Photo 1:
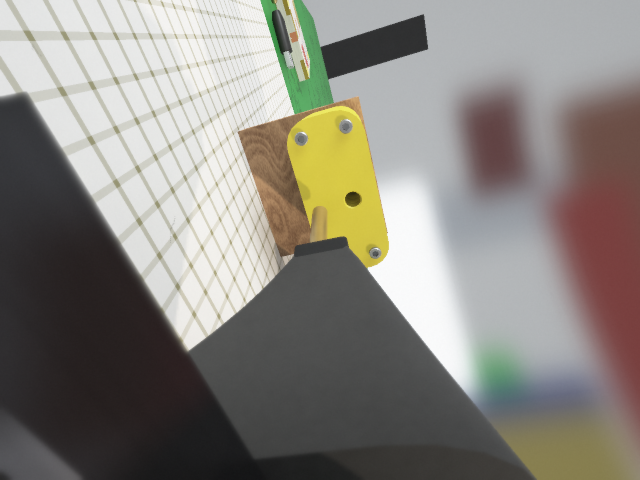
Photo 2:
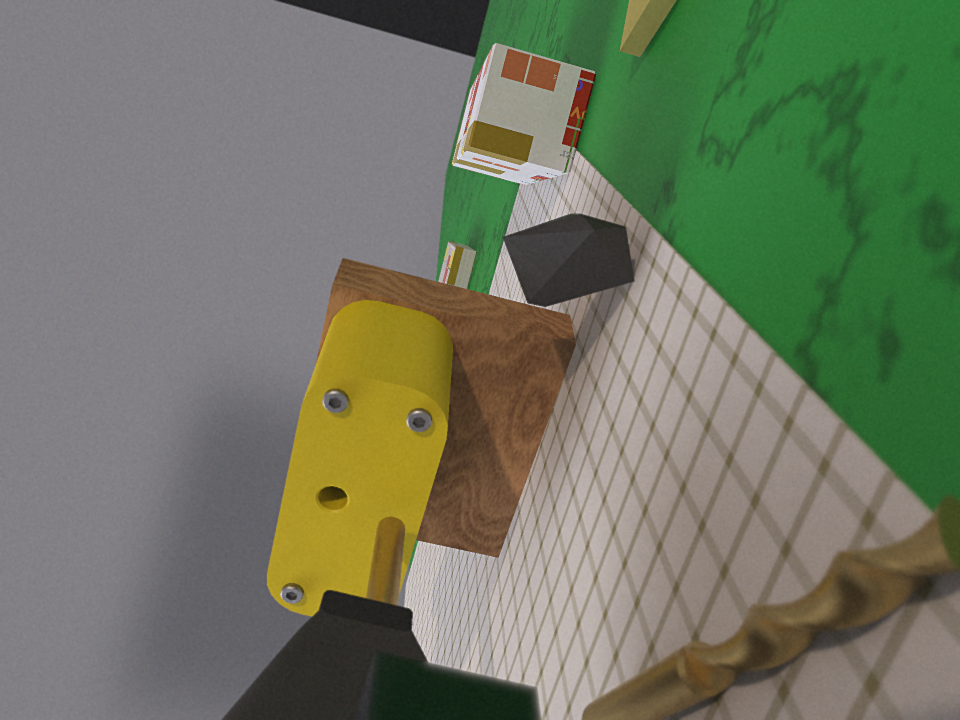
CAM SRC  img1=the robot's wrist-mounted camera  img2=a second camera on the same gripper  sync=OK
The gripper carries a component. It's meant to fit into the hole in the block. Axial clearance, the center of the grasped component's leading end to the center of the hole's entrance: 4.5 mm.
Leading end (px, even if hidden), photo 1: (320, 212)
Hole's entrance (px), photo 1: (352, 199)
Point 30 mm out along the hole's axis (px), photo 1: (354, 232)
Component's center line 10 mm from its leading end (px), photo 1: (319, 226)
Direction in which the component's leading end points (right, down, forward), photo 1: [0.03, -0.51, 0.86]
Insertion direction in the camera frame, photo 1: [0.07, -0.39, 0.92]
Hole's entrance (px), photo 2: (332, 499)
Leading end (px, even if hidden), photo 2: (391, 527)
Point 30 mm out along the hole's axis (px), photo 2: (302, 621)
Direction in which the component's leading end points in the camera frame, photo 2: [-0.03, -0.34, 0.94]
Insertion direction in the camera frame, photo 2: [0.00, -0.47, 0.88]
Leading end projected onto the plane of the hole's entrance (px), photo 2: (393, 511)
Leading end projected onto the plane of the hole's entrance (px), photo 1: (320, 207)
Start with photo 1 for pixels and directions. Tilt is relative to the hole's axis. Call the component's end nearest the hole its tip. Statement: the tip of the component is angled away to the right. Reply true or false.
false
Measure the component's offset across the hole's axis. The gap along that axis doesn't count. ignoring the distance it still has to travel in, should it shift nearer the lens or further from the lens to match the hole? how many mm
nearer the lens, 4 mm
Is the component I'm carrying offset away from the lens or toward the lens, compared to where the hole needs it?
It's offset away from the lens.
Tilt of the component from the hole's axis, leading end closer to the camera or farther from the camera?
Closer
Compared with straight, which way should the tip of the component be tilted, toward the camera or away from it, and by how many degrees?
Away from the camera, 7.6°
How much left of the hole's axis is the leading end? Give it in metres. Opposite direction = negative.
0.011
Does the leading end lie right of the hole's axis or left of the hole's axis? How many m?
0.011 m left
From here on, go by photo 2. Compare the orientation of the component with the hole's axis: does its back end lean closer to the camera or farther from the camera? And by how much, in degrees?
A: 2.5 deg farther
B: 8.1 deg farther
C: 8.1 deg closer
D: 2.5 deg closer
C
